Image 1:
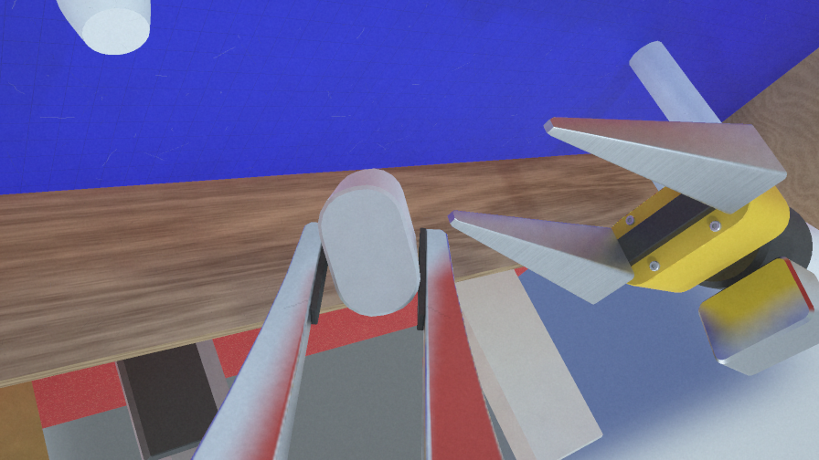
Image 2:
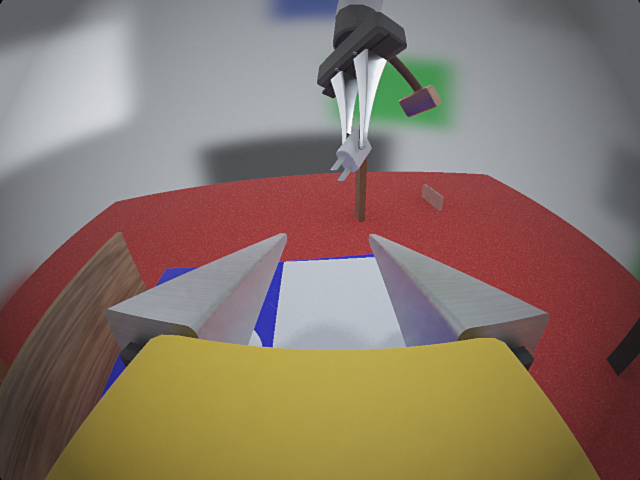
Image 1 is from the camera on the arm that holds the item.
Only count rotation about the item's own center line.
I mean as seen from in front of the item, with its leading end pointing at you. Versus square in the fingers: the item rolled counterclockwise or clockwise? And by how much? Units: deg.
19 deg clockwise
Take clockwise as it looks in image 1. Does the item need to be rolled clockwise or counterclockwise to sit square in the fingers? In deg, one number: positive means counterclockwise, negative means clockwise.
-19
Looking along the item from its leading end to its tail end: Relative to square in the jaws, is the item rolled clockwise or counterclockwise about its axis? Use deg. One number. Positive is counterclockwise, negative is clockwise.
-19
